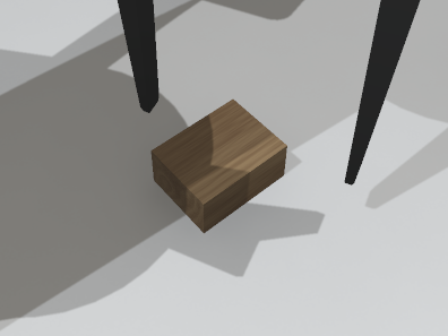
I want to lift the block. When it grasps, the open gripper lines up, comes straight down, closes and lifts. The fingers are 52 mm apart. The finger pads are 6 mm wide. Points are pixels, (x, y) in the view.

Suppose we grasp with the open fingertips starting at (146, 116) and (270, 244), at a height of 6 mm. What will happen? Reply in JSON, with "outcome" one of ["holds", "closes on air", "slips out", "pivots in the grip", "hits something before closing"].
{"outcome": "holds"}
